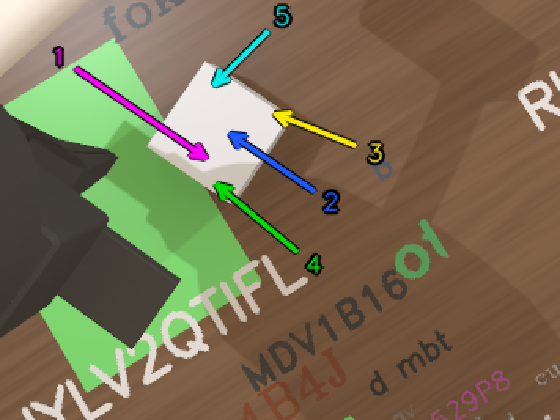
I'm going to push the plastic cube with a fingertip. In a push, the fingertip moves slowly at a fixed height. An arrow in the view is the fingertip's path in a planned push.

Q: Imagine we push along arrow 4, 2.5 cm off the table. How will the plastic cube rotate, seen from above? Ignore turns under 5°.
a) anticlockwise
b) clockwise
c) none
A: b
